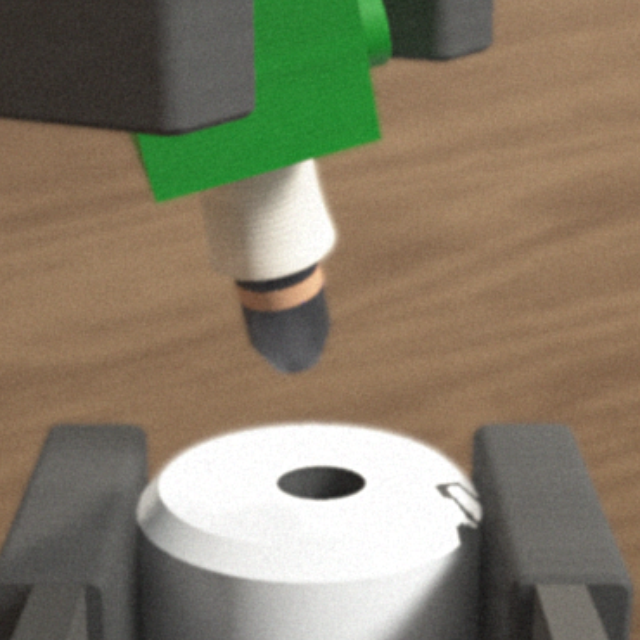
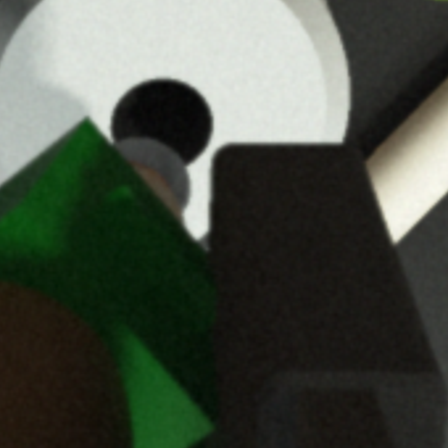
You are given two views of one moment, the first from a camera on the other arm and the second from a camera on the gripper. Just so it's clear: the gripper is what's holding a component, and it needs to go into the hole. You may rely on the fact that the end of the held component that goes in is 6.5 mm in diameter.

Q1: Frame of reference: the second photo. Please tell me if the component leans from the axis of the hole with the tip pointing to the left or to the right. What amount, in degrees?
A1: Right, 17 degrees
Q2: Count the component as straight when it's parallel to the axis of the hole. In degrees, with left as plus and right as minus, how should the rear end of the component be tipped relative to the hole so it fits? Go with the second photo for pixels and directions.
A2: -17°
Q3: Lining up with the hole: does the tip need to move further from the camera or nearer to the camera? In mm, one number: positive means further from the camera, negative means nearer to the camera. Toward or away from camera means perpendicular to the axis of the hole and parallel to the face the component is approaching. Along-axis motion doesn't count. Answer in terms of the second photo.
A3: +1.6
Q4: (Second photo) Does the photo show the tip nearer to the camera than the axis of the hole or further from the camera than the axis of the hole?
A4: Nearer
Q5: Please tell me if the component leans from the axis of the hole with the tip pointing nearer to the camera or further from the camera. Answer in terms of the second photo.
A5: Further
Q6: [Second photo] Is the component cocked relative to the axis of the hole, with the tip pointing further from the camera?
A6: Yes
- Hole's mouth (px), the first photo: (321, 482)
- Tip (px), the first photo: (296, 359)
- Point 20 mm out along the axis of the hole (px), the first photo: (319, 241)
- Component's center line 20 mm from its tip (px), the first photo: (243, 128)
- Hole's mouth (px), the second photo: (161, 125)
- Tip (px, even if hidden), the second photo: (153, 168)
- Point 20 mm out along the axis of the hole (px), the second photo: (182, 250)
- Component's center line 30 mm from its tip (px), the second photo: (21, 370)
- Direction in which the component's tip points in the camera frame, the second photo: [0.30, -0.30, 0.90]
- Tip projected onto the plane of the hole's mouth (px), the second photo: (143, 107)
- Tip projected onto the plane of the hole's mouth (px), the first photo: (297, 484)
